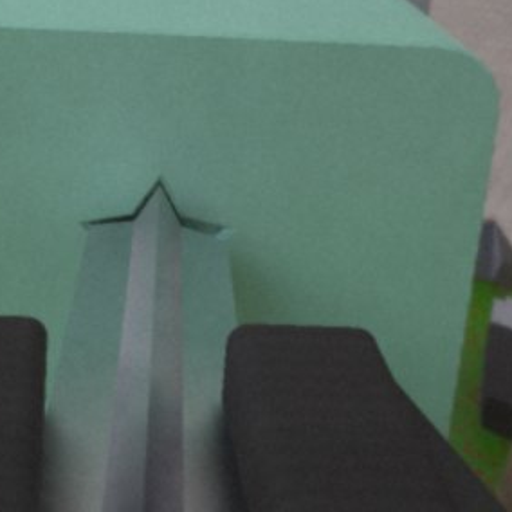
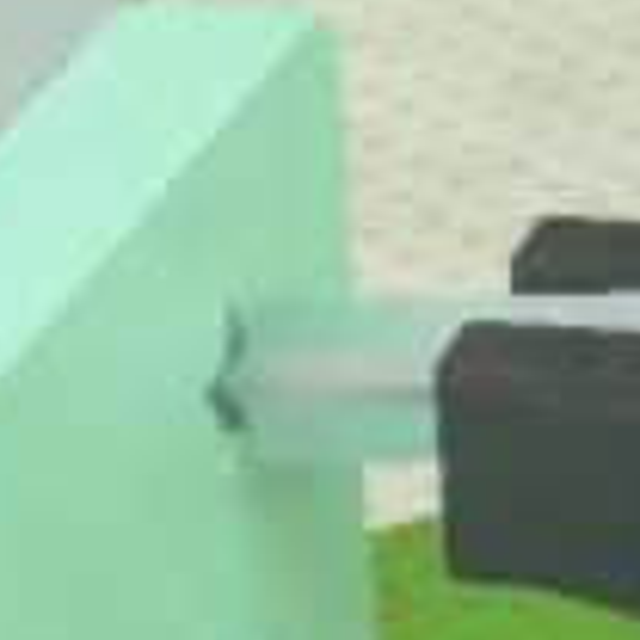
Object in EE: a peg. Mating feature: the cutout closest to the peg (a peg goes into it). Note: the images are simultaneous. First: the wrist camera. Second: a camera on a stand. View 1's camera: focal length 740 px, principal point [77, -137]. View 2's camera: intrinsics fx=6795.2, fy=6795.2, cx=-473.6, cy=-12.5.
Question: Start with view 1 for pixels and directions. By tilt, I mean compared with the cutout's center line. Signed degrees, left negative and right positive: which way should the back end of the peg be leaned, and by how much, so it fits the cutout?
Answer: +6°

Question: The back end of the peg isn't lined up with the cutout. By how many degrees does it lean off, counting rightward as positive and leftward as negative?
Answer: -6°

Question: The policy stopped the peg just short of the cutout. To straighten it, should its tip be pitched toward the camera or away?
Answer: Its tip should be pitched toward the camera.

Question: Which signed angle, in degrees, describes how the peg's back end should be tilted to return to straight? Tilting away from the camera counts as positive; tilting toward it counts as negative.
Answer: +10°

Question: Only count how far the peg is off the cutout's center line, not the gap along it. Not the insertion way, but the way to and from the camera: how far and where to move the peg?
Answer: 1 mm farther from the camera
